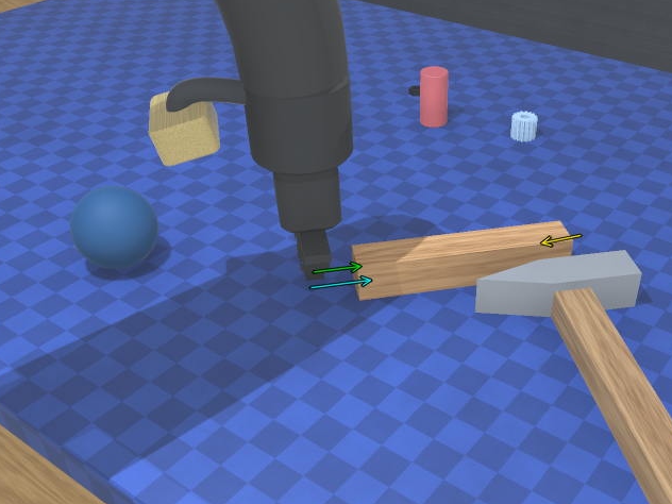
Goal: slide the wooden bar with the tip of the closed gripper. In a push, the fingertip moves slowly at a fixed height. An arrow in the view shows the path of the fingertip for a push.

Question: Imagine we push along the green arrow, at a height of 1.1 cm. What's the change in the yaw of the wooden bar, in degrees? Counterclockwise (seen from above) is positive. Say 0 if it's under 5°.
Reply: 0
